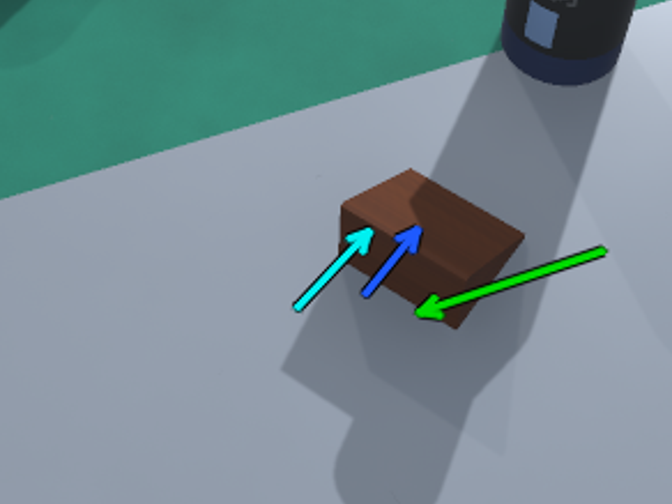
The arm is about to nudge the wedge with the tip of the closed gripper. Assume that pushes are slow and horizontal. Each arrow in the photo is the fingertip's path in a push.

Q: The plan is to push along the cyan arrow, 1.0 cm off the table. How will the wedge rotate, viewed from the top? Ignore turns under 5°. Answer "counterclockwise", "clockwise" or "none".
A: clockwise
